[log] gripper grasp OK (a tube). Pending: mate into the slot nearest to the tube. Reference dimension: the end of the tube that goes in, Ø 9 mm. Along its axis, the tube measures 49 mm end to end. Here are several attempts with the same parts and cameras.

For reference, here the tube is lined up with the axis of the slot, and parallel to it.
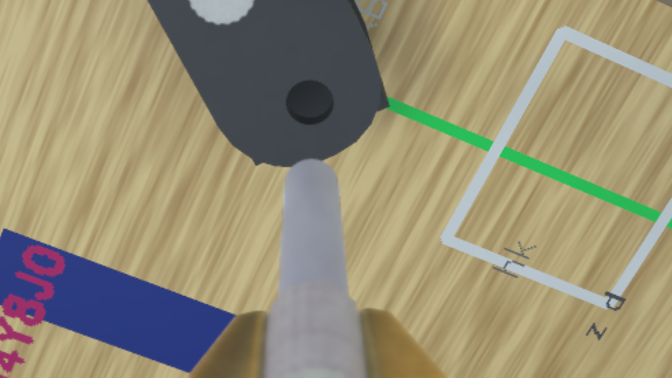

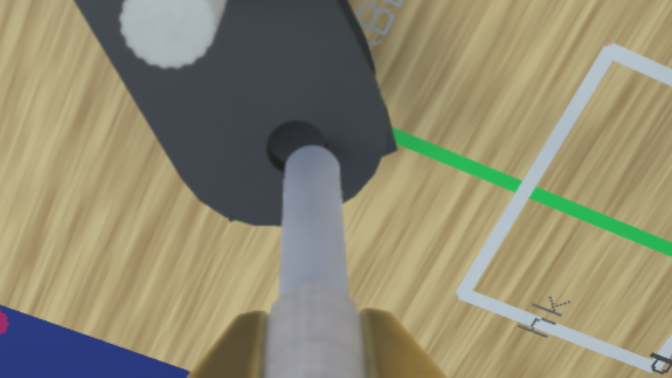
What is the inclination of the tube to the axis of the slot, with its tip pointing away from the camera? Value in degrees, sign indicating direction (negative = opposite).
-2.5
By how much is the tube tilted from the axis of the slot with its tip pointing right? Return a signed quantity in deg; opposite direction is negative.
0.1
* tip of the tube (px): [312, 166]
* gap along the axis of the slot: 2 mm

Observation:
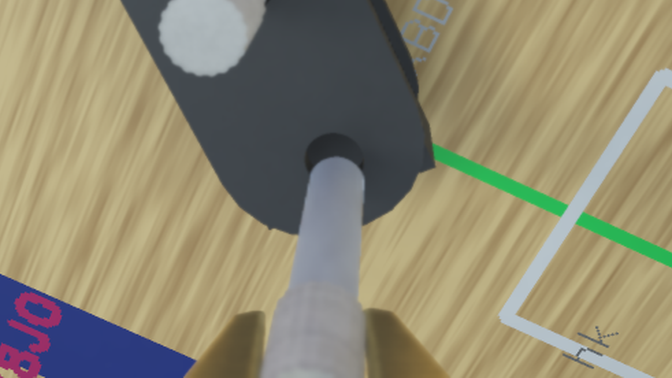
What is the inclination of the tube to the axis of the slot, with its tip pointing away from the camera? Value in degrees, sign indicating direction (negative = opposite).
0.0
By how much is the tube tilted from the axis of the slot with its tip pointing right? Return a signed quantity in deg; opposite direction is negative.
0.0
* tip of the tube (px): [337, 179]
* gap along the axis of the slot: 3 mm

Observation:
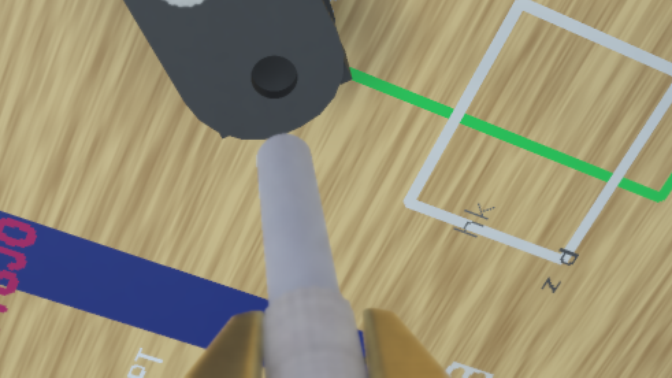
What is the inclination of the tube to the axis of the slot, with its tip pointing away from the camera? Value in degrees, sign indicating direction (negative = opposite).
-5.3
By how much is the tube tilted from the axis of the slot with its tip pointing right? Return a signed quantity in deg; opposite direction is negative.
-3.8
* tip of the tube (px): [283, 154]
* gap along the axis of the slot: 40 mm

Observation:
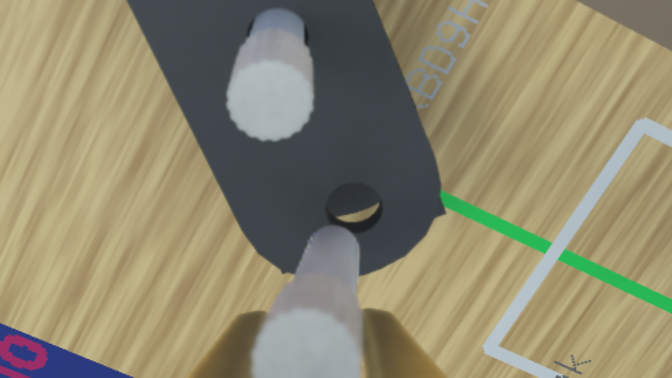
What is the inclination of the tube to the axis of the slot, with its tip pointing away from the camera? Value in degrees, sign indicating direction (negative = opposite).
20.8
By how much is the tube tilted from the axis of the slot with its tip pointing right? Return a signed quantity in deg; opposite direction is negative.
3.6
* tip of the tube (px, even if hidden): [333, 251]
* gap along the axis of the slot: 8 mm

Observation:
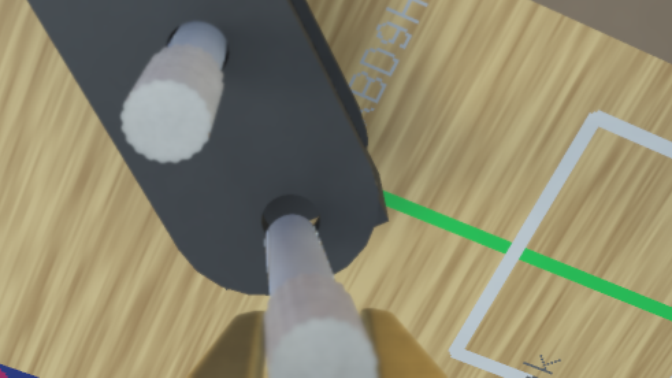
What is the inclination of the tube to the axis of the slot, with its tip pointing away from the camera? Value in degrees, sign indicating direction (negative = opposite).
17.6
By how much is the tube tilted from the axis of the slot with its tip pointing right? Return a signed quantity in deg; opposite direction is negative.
-4.2
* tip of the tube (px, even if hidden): [291, 239]
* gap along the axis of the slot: 4 mm

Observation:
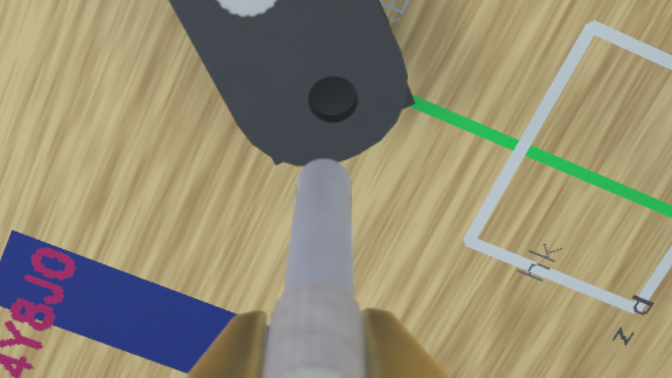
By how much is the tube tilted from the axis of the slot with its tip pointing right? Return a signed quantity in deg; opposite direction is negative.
2.9
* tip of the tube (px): [324, 180]
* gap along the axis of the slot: 29 mm
